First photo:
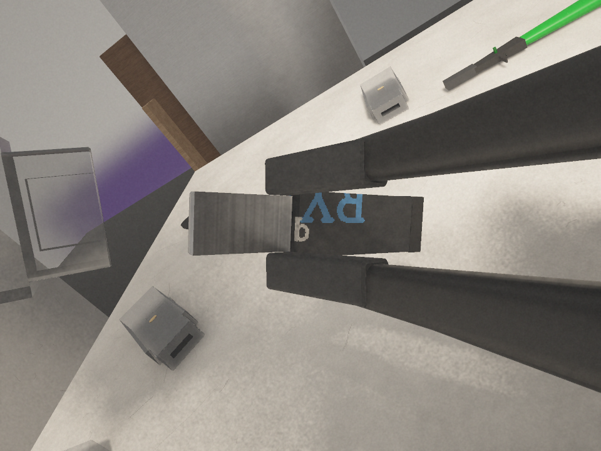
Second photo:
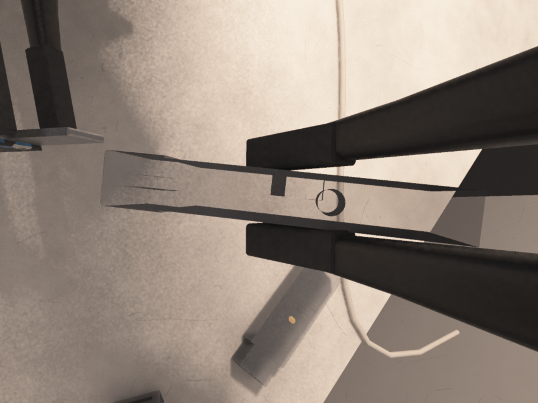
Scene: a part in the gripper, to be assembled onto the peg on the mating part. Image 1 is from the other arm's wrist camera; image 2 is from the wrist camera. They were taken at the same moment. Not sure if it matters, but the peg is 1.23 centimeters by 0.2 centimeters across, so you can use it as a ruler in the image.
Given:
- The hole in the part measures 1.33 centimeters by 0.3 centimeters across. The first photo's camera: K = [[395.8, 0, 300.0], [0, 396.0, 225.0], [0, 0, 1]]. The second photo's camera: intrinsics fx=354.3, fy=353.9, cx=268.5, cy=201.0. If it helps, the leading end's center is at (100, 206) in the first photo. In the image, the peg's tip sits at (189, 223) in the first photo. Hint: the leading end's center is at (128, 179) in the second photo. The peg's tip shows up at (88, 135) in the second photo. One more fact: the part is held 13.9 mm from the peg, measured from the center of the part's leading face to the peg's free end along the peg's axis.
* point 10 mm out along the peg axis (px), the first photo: (133, 223)
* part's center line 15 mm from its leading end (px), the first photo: (8, 218)
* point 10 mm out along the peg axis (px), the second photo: (121, 133)
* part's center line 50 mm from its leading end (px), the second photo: (335, 202)
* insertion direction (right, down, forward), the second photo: [-0.96, -0.01, 0.27]
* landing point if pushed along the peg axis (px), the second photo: (81, 180)
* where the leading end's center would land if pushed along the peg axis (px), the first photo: (172, 208)
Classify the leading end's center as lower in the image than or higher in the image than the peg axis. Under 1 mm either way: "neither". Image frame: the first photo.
higher
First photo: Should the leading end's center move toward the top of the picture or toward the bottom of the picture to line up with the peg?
down
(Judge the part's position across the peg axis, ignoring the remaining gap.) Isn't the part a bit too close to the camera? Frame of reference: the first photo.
No
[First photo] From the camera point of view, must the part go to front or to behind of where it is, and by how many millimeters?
To front, 12 mm
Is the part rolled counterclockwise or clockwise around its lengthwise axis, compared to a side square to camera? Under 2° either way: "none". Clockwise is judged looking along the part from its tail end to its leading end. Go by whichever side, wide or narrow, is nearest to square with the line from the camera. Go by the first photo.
clockwise
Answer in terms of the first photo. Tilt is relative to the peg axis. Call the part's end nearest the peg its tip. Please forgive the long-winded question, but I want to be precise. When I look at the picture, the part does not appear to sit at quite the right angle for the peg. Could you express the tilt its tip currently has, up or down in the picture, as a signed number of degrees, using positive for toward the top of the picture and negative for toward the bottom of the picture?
+9°
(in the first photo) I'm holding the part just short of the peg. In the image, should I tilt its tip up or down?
Down
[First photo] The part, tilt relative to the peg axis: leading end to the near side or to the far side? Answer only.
near side
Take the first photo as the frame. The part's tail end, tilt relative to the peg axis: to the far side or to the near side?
far side
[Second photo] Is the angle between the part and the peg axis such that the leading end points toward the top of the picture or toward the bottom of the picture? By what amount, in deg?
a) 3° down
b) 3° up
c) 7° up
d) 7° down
c
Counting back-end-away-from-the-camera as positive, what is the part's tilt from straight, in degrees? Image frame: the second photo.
9 degrees
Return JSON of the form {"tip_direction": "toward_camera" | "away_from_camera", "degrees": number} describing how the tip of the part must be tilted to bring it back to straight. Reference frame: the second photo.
{"tip_direction": "away_from_camera", "degrees": 9}
